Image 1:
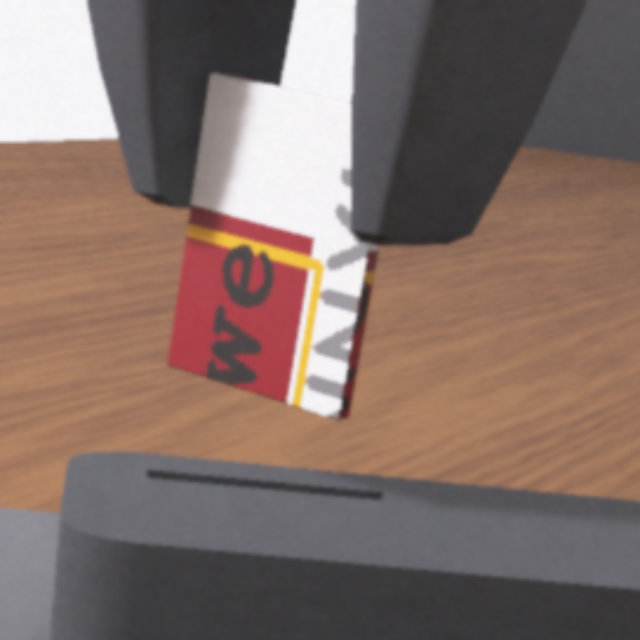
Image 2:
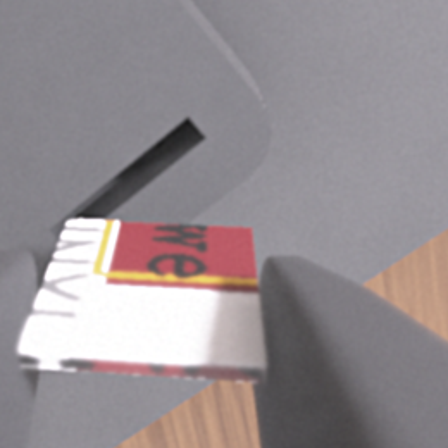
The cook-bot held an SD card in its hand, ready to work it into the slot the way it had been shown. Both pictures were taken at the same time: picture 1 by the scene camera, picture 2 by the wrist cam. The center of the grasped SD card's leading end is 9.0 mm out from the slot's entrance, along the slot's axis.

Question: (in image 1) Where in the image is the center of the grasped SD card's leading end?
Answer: (255, 391)
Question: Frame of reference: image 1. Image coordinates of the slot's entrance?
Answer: (266, 485)
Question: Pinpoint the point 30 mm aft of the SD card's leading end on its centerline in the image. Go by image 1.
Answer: (301, 112)
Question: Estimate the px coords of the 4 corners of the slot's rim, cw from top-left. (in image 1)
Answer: (146, 469), (382, 492), (386, 500), (147, 477)
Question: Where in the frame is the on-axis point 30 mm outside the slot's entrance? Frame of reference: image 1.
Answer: (297, 204)
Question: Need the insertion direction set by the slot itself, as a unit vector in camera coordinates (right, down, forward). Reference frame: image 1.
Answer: [-0.11, 0.95, 0.31]
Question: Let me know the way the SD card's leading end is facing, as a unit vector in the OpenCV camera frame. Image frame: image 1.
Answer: [-0.16, 0.93, 0.32]
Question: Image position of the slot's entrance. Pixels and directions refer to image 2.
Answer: (125, 185)
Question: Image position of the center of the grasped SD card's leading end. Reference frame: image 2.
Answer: (158, 230)
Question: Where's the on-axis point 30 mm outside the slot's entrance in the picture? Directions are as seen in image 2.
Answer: (112, 283)
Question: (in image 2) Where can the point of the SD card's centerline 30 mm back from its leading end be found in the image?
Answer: (141, 355)
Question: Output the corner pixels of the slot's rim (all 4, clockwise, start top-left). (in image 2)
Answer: (48, 229), (188, 116), (206, 138), (67, 248)
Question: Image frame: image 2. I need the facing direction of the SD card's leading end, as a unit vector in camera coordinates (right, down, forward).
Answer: [0.14, -0.46, 0.88]
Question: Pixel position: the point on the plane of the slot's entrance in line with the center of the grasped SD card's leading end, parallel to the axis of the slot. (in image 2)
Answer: (159, 204)
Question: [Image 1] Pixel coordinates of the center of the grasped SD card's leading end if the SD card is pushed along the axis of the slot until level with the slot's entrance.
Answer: (246, 472)
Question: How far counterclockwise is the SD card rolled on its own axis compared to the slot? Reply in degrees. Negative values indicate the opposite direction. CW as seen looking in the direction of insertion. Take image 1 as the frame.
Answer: -41
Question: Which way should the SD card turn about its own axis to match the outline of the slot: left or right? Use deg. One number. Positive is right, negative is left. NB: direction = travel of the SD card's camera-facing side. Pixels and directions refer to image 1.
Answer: 41
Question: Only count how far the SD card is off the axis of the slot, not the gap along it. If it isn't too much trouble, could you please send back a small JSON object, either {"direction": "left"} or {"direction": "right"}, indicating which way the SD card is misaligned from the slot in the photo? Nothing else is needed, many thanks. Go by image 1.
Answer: {"direction": "left"}
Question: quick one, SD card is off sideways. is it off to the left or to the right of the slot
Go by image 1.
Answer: to the left
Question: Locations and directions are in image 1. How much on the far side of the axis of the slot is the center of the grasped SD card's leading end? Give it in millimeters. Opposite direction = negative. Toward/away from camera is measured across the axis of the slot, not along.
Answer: 5
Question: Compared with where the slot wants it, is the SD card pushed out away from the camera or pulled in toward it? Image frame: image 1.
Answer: Pushed out
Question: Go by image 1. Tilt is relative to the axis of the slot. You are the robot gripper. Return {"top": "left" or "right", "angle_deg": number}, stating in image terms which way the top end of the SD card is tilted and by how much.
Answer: {"top": "right", "angle_deg": 3}
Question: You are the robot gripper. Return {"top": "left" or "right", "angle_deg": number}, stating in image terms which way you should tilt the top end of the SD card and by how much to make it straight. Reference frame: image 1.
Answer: {"top": "left", "angle_deg": 3}
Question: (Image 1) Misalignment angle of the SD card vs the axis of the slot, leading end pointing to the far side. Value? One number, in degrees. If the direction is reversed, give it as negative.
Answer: 1
